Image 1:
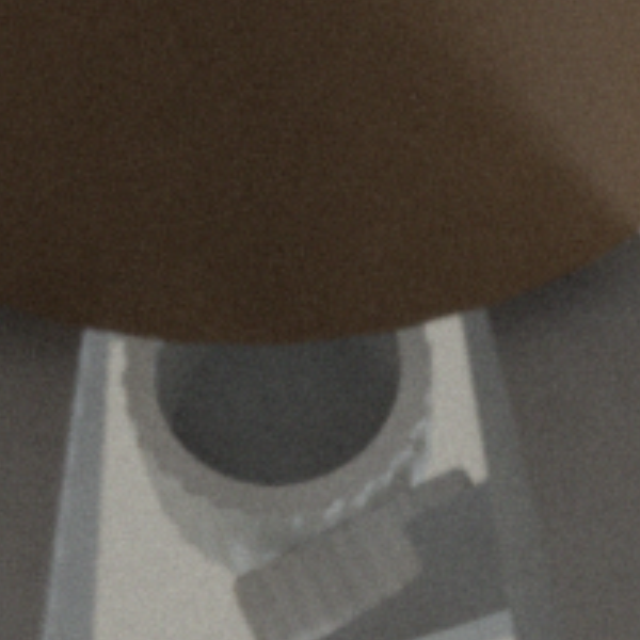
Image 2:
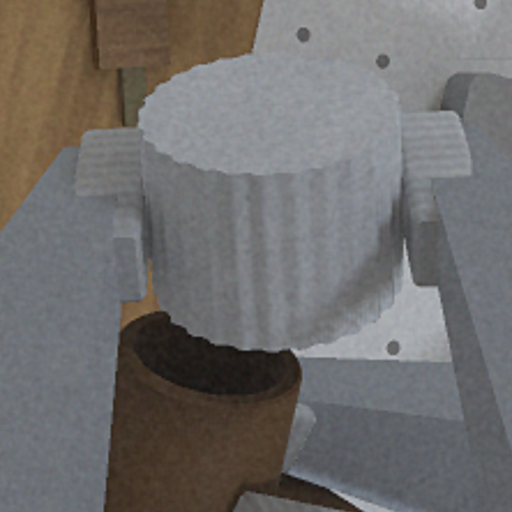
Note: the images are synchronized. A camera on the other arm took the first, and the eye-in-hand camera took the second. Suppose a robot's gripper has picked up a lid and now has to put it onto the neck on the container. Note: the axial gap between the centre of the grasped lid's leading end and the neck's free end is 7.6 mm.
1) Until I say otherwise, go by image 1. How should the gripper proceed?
Tilt the lid's rear end 16° toward the camera, pivoting on its leading end. Move the lid 0.9 mm right and 5.9 mm away from the camera. Then guide it straight on.
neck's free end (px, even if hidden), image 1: (280, 238)
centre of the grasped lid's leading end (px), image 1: (276, 364)
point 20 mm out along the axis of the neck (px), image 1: (289, 398)
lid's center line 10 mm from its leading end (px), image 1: (283, 410)
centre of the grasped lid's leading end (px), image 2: (277, 275)
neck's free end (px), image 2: (210, 353)
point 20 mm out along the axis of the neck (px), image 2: (250, 156)
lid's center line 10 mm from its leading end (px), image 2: (272, 183)
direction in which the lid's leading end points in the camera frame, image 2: [0.06, 0.92, 0.40]
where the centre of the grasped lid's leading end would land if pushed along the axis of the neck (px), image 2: (262, 346)
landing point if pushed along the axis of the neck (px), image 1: (272, 300)

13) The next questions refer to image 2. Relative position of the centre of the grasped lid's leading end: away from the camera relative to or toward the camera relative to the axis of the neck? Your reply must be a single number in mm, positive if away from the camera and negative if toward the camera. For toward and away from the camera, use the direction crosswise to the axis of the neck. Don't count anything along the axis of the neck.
3.7

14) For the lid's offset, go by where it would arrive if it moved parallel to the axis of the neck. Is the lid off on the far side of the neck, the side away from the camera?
Yes

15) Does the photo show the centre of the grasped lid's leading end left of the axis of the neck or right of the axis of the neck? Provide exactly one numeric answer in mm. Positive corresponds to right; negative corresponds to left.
4.7
